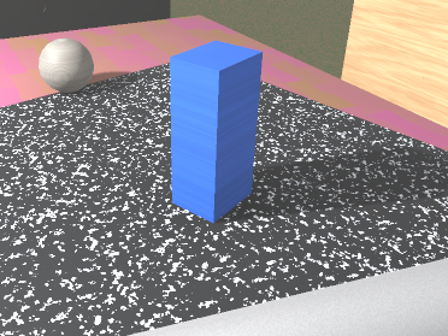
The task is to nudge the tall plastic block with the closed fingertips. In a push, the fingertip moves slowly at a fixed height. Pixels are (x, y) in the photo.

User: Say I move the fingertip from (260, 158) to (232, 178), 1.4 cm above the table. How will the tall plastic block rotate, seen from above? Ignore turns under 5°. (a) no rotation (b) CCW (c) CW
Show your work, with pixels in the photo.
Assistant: In the photo, it goes mostly left.
The center of mass is at (214, 131). Projected to the push's height, it's at (213, 177).
The push's line passes below the center of mass.
Pushing left, below the center of mass, turns it clockwise.
Answer: c
